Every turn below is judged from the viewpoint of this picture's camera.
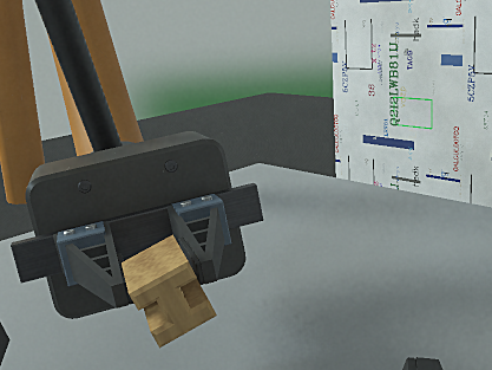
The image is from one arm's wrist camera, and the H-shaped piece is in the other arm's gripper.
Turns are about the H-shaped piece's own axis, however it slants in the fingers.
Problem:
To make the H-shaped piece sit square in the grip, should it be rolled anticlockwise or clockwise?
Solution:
Clockwise
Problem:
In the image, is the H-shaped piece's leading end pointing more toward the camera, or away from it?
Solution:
Toward
